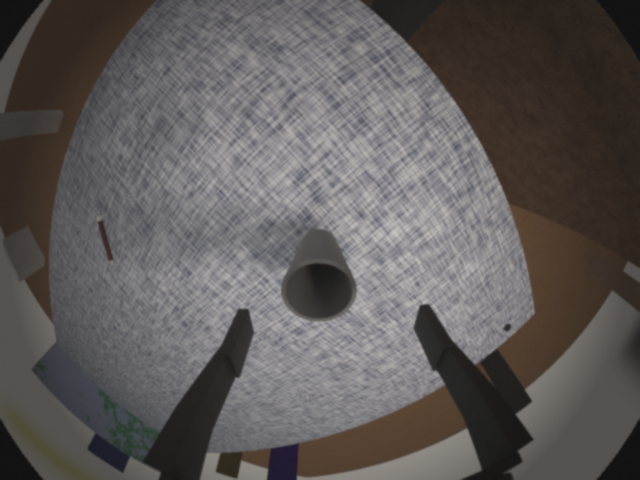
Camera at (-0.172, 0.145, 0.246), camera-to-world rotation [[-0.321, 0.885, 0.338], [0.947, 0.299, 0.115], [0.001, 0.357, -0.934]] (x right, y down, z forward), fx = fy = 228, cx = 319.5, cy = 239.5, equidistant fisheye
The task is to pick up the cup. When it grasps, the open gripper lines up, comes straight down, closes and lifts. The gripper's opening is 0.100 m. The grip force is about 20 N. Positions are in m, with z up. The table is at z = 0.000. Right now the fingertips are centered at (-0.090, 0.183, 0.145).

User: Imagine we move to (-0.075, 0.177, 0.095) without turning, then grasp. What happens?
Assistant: It's held firmly, and lifts cleanly.

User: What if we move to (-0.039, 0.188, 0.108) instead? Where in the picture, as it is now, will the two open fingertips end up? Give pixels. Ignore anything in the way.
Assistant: (259, 335) and (375, 334)

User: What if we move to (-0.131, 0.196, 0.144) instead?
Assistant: (290, 270) and (464, 264)

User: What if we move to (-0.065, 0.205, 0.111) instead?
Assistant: (285, 322) and (408, 318)

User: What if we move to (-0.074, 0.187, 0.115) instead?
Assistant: (264, 311) and (397, 309)

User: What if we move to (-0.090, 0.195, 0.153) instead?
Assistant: (269, 336) and (435, 328)

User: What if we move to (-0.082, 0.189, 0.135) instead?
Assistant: (262, 322) and (412, 317)

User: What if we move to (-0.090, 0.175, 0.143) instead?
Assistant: (240, 314) and (404, 312)

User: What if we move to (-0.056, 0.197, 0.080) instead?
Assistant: (278, 305) and (386, 302)
